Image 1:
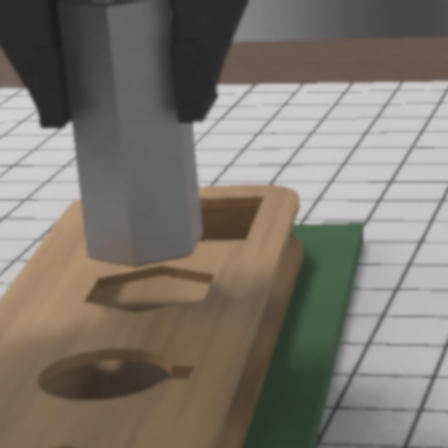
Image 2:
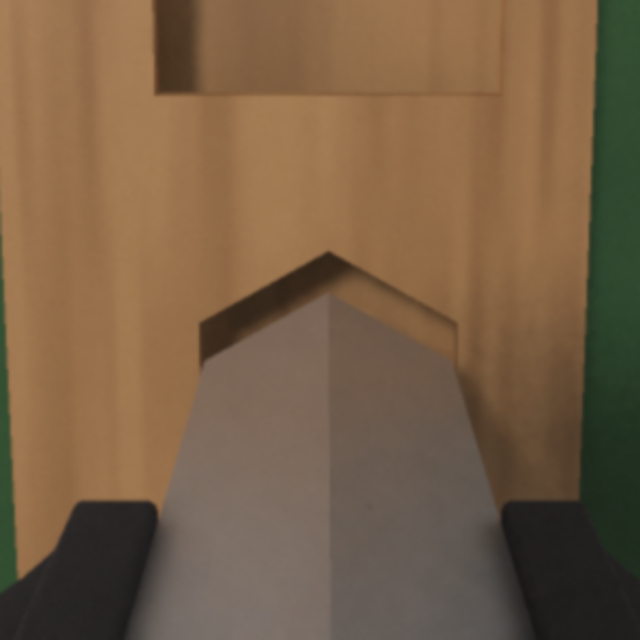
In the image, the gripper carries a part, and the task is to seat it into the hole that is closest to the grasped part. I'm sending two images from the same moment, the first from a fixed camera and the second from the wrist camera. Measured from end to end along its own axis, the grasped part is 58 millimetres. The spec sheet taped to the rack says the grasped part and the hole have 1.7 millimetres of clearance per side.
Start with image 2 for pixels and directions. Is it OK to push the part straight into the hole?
Yes. It's lined up and straight, so slide it straight in.

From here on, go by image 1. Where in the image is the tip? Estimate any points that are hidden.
(146, 248)

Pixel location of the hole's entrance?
(149, 288)

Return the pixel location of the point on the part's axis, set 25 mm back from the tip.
(134, 140)

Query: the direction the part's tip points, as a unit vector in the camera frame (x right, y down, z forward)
[0.07, 0.91, 0.41]

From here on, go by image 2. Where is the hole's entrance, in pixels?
(328, 393)

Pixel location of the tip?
(328, 424)

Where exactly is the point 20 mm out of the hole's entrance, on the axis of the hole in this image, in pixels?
(328, 481)

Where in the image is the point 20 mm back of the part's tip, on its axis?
(328, 526)

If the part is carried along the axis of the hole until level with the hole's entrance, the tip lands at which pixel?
(328, 388)

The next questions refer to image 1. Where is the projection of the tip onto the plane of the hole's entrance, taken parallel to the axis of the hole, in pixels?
(150, 287)
